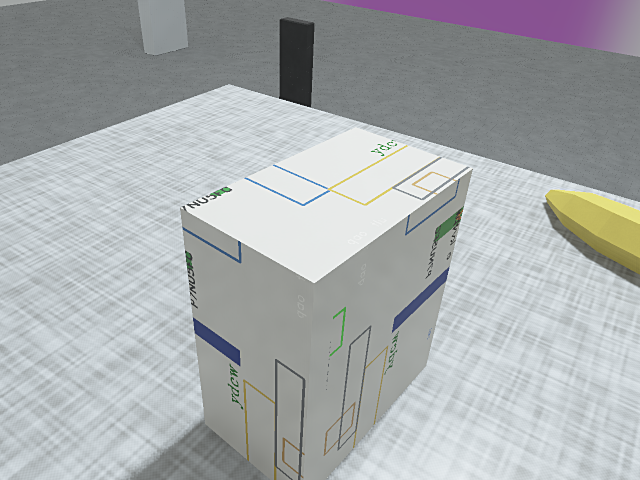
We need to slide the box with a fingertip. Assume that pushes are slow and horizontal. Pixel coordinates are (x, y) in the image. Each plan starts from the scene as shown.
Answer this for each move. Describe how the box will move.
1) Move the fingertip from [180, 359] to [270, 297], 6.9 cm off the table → It slides along with almost no turn.
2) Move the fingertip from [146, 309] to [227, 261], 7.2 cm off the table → It slides, and turns clockwise by about 5° (seen from above).
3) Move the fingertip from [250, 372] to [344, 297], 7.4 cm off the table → It slides, and turns counterclockwise by about 15° (seen from above).
